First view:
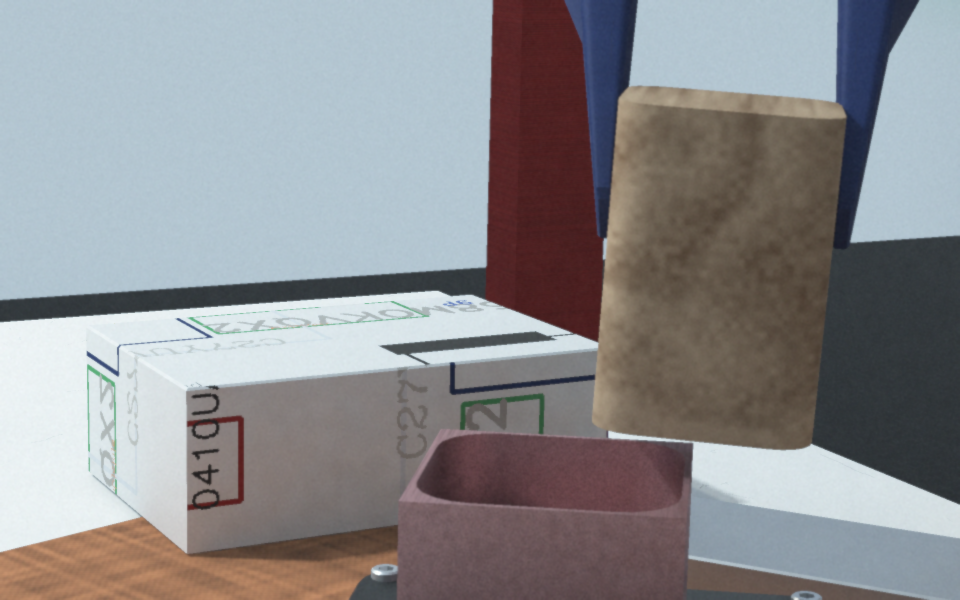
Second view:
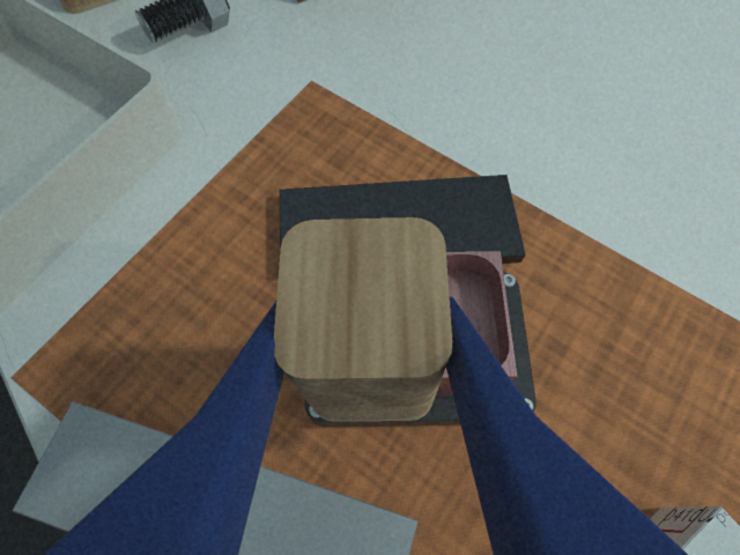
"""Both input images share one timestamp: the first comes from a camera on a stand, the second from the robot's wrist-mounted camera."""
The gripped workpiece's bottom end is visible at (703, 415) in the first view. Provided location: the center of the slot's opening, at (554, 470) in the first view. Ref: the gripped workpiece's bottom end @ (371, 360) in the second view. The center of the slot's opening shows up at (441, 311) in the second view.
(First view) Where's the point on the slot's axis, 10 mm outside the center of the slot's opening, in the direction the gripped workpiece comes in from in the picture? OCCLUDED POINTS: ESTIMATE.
(556, 419)

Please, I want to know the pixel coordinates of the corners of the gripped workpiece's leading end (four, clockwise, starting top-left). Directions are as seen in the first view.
(605, 380), (808, 401), (812, 454), (588, 430)

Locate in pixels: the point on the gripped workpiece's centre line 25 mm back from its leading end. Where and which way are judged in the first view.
(714, 293)

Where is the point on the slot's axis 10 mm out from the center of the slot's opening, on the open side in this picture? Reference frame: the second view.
(445, 301)

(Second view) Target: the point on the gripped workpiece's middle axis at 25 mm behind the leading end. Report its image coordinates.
(368, 339)

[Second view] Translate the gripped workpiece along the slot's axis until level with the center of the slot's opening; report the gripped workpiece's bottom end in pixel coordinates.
(371, 365)

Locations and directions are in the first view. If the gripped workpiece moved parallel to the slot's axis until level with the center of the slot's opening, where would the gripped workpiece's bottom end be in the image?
(701, 449)

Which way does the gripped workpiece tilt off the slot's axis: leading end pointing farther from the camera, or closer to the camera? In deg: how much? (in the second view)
1° farther

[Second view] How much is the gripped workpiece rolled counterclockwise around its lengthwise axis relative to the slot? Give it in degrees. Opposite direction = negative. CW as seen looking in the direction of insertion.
-1

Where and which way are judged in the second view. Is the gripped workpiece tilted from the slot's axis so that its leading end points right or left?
Right

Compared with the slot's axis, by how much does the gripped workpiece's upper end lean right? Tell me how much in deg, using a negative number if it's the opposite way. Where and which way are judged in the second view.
-3

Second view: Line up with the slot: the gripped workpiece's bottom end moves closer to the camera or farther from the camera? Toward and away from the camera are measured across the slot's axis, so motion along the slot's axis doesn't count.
Farther

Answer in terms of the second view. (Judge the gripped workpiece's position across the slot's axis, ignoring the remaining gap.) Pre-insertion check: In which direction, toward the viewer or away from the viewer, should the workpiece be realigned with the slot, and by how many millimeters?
Away from the viewer, 27.7 mm

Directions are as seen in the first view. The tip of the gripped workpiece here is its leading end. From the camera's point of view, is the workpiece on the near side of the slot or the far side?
The far side.

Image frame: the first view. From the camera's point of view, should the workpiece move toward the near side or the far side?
Toward the near side.
